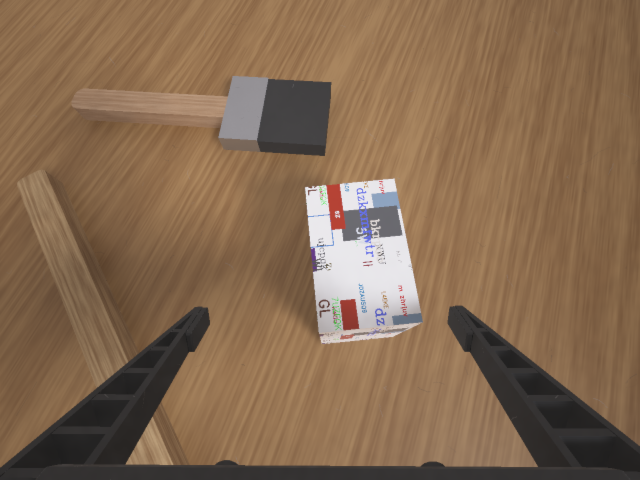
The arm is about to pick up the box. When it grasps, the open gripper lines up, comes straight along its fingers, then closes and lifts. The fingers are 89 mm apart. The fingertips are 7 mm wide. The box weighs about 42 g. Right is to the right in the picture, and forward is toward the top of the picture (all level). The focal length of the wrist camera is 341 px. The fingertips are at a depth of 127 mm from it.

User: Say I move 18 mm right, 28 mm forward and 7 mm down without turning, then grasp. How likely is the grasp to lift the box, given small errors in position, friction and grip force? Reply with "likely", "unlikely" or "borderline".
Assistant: borderline
